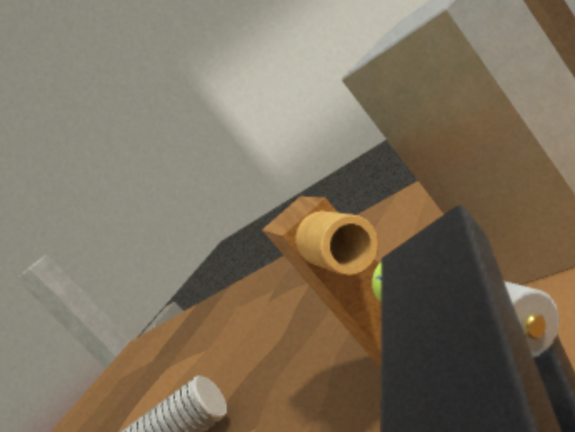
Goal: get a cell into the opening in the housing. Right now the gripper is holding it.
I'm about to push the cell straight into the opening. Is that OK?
No. Swing the cell's rear end 6° nearer to the camera, pivoting on its tip. Move the cell 4.9 mm toward the top of the picture and 3.1 mm further from the camera. Then guide it straight in.
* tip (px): (395, 280)
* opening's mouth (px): (350, 245)
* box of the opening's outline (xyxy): [329, 223, 371, 266]
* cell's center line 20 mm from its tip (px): (447, 297)
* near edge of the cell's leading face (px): (373, 274)
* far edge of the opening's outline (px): (370, 251)
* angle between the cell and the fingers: 29°
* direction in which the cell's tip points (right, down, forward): [-0.44, -0.09, 0.89]
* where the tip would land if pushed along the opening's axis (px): (334, 260)
